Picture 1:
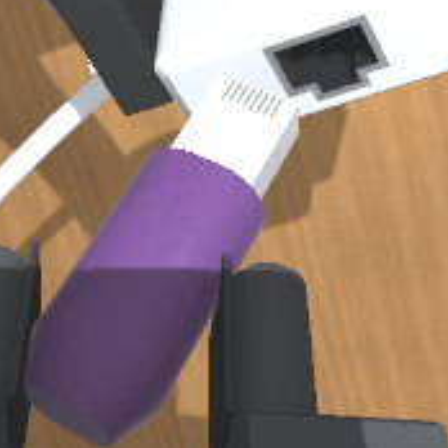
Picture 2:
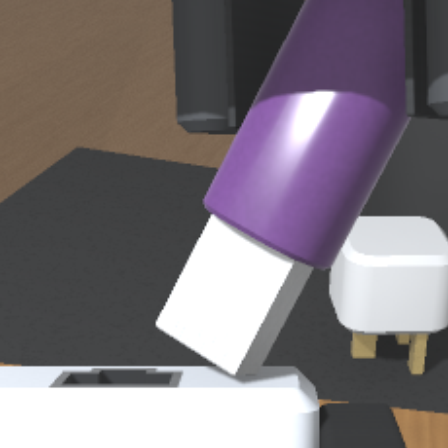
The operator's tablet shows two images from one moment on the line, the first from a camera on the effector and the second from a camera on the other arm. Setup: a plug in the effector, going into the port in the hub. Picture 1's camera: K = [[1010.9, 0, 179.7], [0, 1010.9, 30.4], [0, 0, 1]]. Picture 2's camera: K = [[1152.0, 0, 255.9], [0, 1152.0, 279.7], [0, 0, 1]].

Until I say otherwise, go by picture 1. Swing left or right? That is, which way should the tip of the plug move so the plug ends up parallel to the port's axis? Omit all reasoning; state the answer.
Left

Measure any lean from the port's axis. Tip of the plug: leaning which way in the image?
Right

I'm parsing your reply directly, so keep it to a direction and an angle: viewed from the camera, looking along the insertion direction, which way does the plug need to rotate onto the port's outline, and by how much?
counterclockwise 25°

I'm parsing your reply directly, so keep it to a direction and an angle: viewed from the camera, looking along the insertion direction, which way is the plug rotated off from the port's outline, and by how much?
clockwise 25°

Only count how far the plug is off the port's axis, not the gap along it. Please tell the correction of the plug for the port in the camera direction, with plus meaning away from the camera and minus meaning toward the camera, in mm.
-5.0 mm

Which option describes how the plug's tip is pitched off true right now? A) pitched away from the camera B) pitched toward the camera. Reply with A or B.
B

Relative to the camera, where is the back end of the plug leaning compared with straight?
Away from the camera
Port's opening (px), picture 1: [325, 57]
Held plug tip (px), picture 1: [260, 102]
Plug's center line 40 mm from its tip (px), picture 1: [102, 357]
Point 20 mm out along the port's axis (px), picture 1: [333, 167]
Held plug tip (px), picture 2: [205, 351]
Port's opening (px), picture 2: [118, 379]
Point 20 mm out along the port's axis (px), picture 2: [116, 206]
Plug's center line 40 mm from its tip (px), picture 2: [367, 41]
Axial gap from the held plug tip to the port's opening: 3.0 mm
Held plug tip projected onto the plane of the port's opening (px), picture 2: [205, 376]
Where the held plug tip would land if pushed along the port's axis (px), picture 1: [260, 87]
